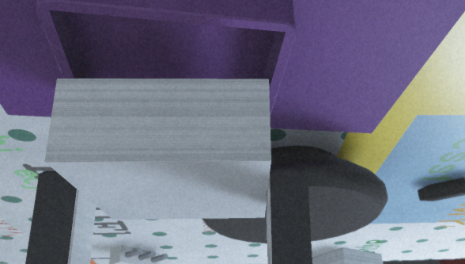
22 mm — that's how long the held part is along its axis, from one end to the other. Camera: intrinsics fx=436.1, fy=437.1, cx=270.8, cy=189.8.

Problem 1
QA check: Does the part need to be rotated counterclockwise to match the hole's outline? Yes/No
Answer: No
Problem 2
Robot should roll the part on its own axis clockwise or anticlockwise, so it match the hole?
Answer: clockwise
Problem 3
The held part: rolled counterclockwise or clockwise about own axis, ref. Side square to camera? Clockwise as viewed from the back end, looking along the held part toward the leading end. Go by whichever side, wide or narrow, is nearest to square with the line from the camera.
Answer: counterclockwise
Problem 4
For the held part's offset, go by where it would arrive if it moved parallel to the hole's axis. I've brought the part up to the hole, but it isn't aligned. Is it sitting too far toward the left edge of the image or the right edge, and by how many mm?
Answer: The right edge, 1.8 mm
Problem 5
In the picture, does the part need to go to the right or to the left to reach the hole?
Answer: It needs to go to the left.
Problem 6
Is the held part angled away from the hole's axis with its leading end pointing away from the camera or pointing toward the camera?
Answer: toward
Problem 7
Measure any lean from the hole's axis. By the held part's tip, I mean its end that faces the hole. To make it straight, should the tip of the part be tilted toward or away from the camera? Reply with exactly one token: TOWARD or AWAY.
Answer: AWAY
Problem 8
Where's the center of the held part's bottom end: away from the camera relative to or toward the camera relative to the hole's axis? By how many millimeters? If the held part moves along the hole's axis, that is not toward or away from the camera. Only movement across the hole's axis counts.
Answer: 6.4 mm away
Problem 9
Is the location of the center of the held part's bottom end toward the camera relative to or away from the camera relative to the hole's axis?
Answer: away
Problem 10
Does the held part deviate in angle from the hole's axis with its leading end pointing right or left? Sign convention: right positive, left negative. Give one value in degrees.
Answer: +0.4
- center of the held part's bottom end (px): (180, 126)
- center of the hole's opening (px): (175, 90)
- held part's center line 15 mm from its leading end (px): (178, 173)
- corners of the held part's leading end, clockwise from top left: (57, 78), (268, 78), (263, 158), (118, 159)
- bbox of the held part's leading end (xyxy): [57, 78, 268, 159]
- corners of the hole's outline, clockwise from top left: (48, 10), (285, 32), (254, 140), (94, 133)
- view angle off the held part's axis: 63.4°
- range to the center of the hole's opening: 13.2 cm
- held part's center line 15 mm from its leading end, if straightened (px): (178, 172)
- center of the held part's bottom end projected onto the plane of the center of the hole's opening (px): (181, 103)
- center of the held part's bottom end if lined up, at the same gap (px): (174, 114)
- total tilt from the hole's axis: 4.4°
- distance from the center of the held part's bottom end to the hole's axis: 6.6 mm
